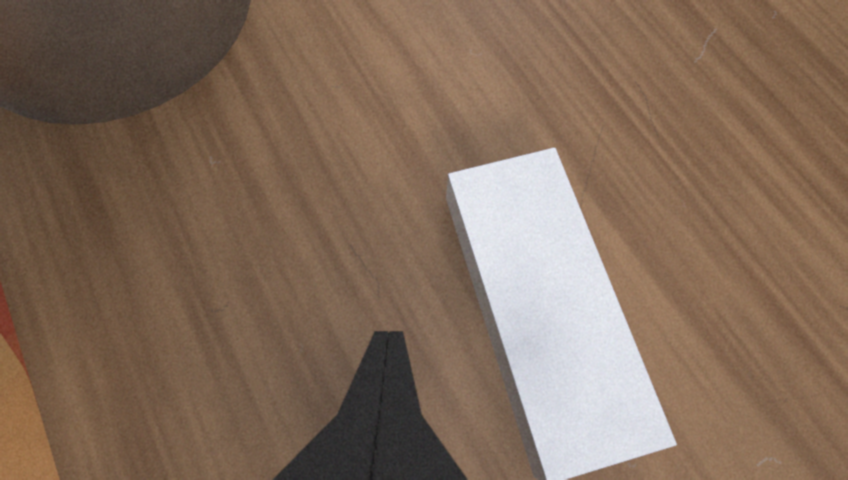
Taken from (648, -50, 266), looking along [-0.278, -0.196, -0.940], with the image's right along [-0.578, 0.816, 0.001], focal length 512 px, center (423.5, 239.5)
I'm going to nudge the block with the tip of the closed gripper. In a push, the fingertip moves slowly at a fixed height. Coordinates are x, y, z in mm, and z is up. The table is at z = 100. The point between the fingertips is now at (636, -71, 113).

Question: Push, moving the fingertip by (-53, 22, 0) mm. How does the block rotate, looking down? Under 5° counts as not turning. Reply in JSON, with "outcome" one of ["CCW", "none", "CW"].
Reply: {"outcome": "CW"}

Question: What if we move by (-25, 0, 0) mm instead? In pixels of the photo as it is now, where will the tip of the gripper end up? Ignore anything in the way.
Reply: (437, 280)
